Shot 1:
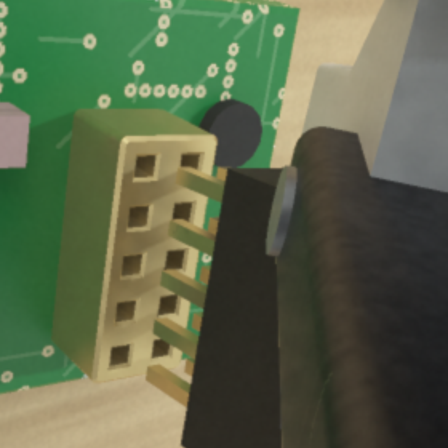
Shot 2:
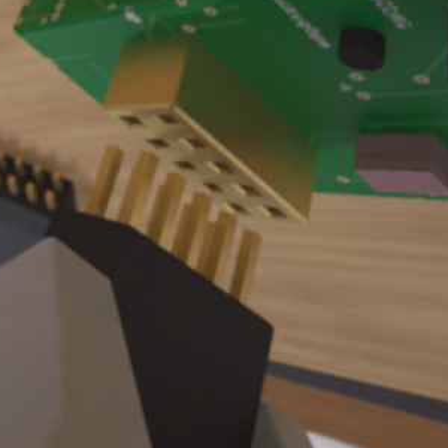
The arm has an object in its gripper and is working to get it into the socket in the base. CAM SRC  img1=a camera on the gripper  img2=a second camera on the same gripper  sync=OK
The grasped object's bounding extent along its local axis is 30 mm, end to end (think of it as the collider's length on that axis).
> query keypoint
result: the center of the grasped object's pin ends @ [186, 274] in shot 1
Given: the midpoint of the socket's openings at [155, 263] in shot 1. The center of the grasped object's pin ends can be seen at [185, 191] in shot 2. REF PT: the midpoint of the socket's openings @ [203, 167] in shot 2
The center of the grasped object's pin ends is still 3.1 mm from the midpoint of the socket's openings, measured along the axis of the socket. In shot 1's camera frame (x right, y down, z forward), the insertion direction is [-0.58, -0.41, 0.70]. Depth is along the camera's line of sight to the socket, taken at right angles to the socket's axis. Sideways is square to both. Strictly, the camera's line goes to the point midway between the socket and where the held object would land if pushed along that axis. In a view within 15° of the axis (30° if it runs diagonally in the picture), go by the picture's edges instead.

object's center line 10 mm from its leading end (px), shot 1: [255, 311]
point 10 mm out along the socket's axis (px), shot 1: [212, 305]
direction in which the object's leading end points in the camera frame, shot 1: [-0.66, -0.35, 0.66]
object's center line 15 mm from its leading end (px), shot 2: [149, 323]
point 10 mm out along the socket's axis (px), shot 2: [184, 250]
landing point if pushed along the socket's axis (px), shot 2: [191, 167]
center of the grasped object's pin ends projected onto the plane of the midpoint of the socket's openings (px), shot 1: [169, 262]
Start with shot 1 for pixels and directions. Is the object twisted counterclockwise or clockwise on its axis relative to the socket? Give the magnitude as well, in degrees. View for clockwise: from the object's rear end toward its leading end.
3 degrees clockwise
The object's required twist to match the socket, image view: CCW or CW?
CCW
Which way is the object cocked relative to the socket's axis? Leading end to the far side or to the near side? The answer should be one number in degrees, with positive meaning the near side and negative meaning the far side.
2
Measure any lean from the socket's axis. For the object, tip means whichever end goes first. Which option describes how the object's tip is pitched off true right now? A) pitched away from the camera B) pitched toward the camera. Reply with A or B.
B
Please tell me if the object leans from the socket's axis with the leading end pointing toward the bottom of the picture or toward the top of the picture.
down
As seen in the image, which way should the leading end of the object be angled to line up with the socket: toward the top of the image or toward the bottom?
top
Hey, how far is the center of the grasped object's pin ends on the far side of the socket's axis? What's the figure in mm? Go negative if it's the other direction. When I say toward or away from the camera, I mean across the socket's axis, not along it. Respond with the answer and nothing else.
1
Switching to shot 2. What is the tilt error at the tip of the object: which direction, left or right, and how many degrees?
Right, 2°
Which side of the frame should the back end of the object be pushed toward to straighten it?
Right
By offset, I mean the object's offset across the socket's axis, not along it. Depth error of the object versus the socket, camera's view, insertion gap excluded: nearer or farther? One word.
farther
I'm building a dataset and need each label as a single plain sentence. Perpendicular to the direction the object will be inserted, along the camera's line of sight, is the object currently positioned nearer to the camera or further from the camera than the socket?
It is positioned further from the camera.
